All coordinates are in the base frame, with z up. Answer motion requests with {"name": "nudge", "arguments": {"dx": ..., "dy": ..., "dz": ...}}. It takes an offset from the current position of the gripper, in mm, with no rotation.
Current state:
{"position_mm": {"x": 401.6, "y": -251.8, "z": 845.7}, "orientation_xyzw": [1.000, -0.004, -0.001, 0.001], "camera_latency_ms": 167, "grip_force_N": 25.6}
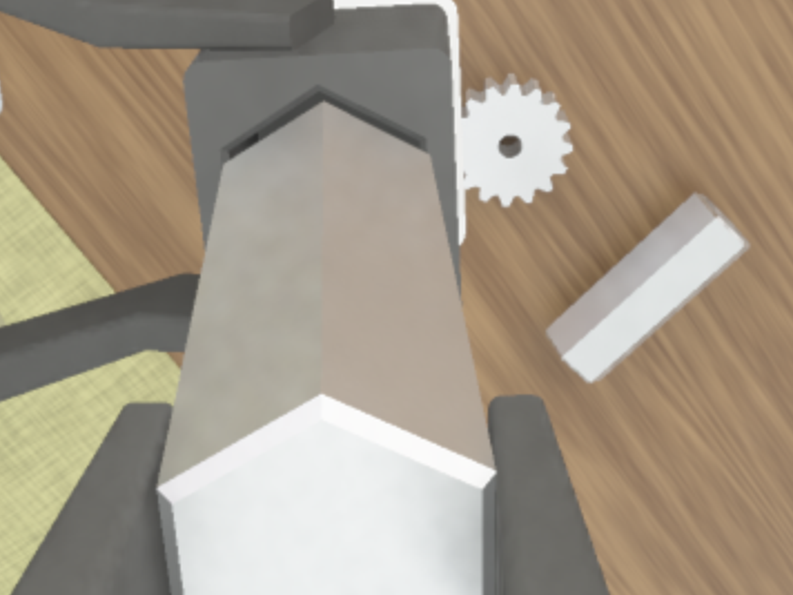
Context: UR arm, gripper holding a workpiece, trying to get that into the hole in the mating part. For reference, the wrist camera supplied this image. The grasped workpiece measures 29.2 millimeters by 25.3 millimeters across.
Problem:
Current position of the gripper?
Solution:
{"x": 401.6, "y": -251.8, "z": 845.7}
